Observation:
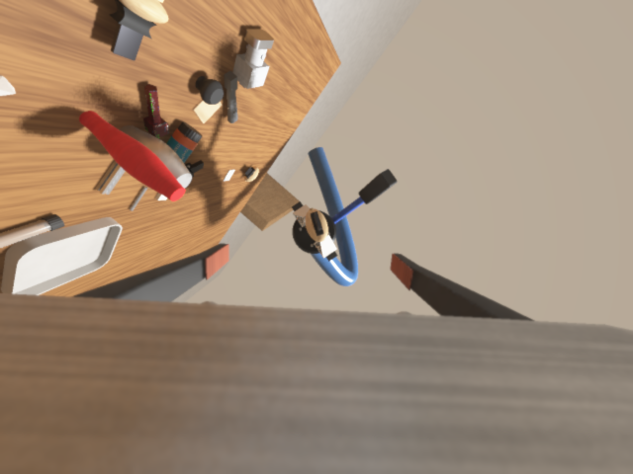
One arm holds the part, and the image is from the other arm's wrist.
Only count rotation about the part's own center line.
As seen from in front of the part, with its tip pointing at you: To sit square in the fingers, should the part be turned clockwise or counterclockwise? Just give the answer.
Counterclockwise
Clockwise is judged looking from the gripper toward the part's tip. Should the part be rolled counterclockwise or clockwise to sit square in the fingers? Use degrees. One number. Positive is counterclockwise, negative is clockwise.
-17
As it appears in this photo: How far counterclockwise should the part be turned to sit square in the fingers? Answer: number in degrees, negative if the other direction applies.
17
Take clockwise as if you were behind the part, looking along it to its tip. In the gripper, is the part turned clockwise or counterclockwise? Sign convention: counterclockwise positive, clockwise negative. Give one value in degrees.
17
